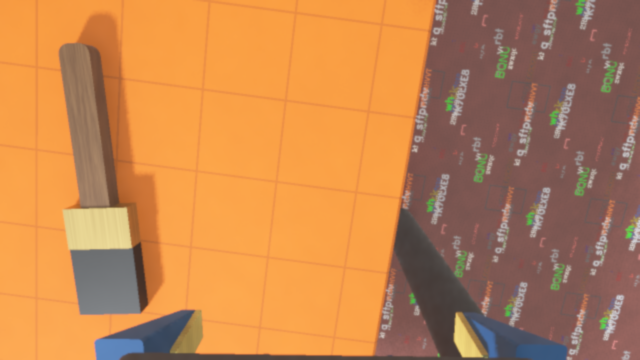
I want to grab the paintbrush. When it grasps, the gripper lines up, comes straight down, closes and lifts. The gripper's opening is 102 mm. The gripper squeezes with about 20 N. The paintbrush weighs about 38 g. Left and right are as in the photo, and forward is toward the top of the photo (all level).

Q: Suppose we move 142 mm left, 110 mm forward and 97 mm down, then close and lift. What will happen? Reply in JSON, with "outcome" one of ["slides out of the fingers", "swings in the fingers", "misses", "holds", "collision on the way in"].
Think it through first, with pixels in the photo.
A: Open fingertips: [4, 65] and [174, 64]
Their height above the table: 5 mm
Way in: clear.
The fingers overlap it by 7 mm from their tips.
Width at the pads: 17 mm
Once gripped, the pads press on it head-on.
Weight: about 38 g
Center of mass: [100, 206], 86 mm horizontally from the middle of where it's gripped
The pads can hold that.
Answer: {"outcome": "holds"}
